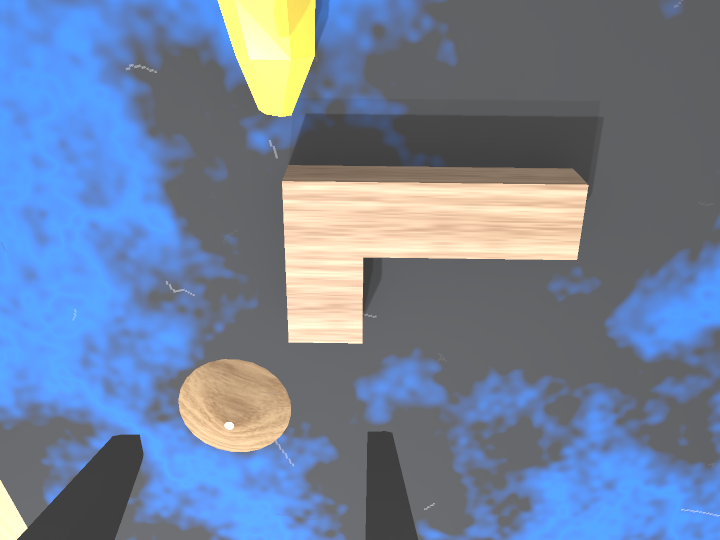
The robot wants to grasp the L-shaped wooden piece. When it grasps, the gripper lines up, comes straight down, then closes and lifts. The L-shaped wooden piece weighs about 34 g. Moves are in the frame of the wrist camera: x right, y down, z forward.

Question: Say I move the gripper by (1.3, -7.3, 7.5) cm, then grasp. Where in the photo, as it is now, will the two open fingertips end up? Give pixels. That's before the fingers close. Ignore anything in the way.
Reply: (253, 161) and (404, 158)

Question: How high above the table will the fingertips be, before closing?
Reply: 0.3 cm

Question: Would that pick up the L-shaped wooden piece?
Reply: No.
